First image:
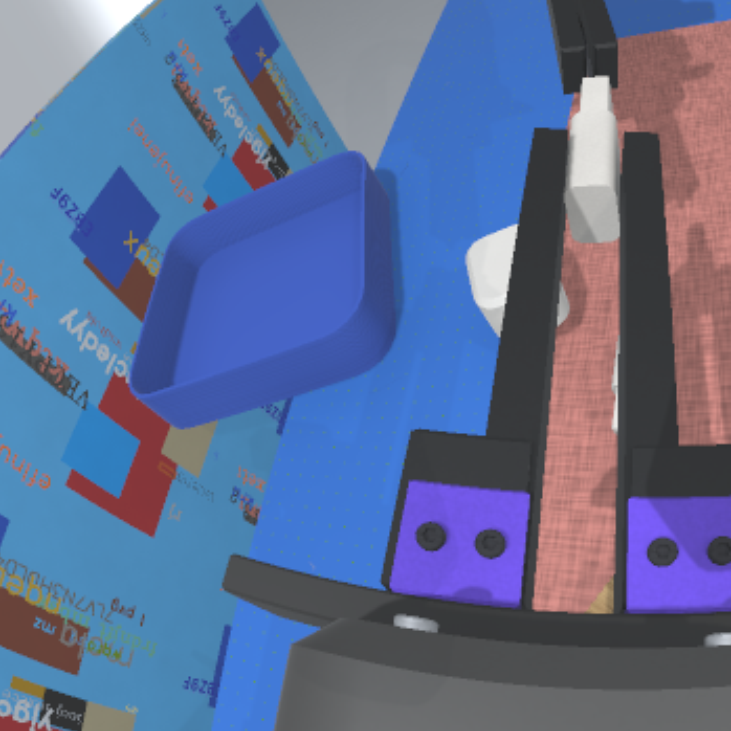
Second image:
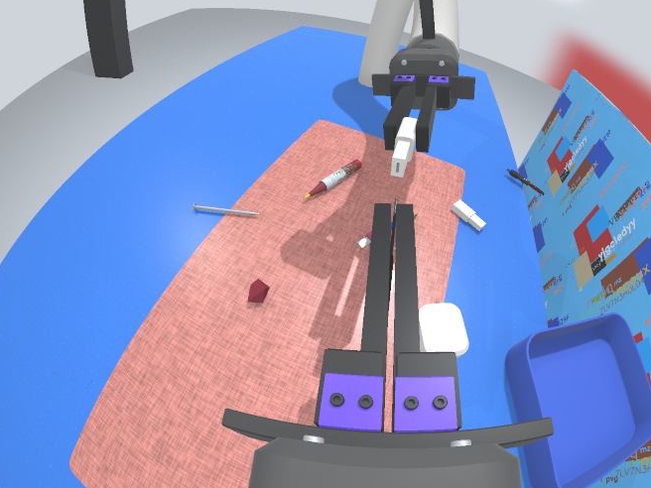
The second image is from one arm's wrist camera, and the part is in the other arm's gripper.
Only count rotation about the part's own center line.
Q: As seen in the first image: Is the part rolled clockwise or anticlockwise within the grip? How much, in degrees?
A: 8 degrees anticlockwise
